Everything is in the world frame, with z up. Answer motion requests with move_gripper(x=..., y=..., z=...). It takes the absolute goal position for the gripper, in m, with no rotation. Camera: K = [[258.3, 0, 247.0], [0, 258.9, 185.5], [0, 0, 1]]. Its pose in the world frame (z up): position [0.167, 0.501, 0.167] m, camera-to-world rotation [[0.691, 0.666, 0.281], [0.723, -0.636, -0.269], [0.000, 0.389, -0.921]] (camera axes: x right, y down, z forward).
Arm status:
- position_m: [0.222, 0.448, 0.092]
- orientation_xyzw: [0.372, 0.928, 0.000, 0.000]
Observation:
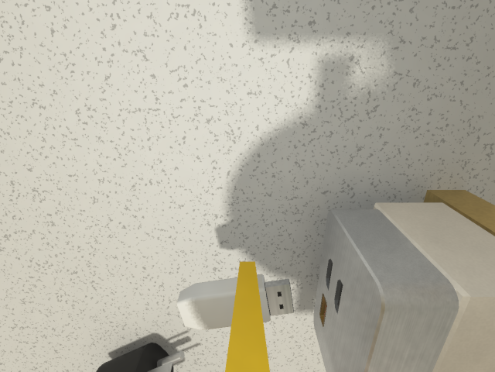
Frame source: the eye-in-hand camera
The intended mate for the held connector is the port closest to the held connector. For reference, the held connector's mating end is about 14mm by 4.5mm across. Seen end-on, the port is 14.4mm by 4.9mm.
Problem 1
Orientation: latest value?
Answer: [0.372, 0.928, 0.000, 0.000]

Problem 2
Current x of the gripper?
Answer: 0.222 m

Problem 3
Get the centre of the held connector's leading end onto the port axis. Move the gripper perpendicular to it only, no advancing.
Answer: move_gripper(x=0.224, y=0.446, z=0.090)
